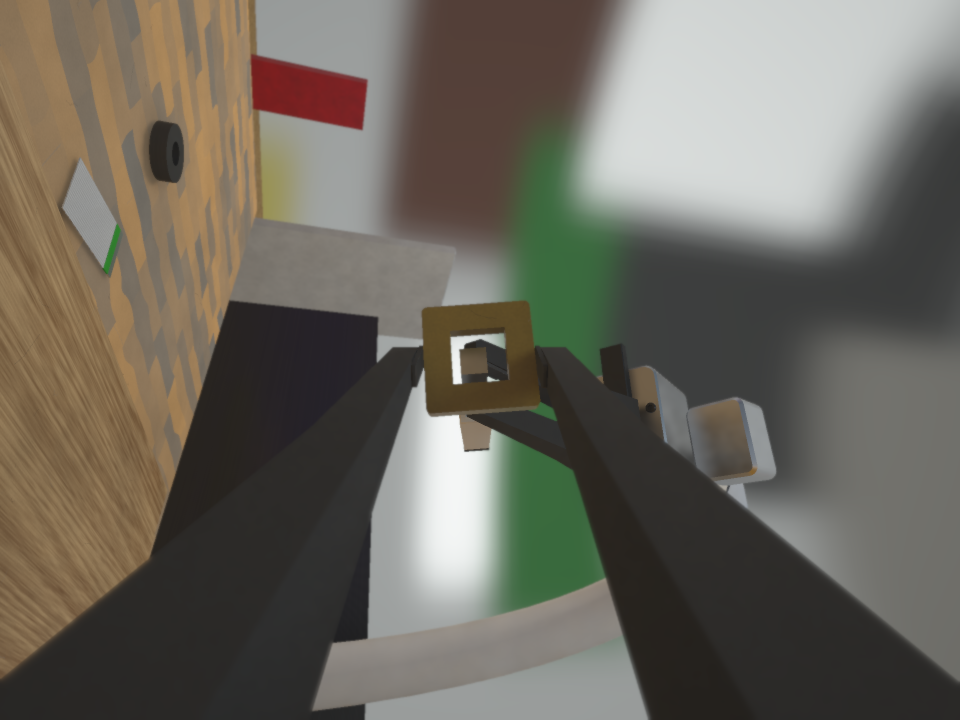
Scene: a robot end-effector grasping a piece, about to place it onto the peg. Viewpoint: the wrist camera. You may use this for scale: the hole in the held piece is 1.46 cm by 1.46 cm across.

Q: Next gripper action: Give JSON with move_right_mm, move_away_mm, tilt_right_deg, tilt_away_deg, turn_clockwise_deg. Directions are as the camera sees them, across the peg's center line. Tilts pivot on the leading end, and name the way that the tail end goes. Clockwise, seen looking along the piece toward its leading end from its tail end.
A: {"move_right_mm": -1.6, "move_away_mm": 1.6, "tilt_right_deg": 0, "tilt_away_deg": 0, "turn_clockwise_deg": 0}
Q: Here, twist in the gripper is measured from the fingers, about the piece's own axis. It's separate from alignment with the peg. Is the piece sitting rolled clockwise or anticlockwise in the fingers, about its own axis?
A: Anticlockwise
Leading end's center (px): (479, 360)
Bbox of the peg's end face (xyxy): [459, 347, 488, 374]
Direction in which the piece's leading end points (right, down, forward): [0.00, 0.31, 0.95]
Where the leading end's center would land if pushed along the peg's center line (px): (479, 366)
